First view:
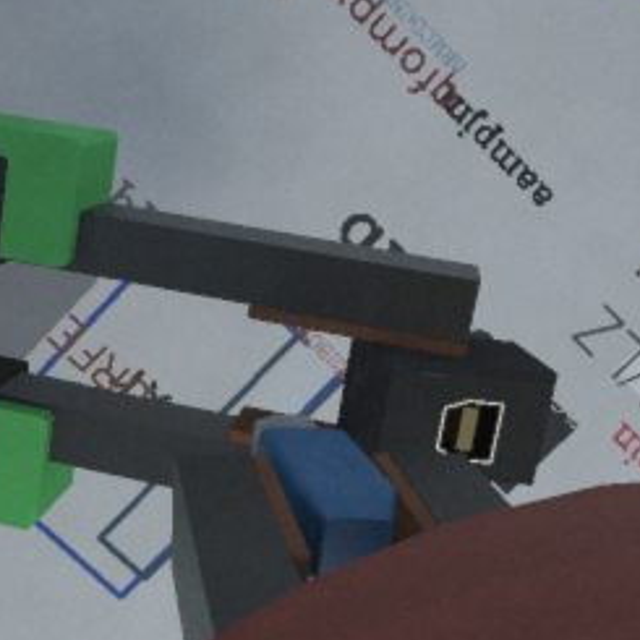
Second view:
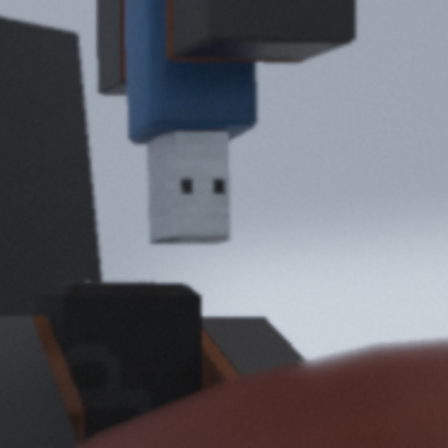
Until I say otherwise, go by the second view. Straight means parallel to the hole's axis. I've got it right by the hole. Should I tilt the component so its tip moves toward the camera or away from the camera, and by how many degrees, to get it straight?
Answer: Tip away from the camera, 4°

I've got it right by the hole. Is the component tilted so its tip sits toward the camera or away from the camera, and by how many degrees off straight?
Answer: Tip toward the camera, 4°

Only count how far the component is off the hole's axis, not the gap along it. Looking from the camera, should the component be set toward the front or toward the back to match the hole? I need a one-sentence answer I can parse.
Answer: It should be set toward the back.

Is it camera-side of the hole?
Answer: Yes.

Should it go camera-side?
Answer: No.

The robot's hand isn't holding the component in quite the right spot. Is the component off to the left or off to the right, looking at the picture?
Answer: It's off to the right.

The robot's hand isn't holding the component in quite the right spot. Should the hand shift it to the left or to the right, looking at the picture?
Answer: It should shift it to the left.

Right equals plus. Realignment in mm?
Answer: -9 mm
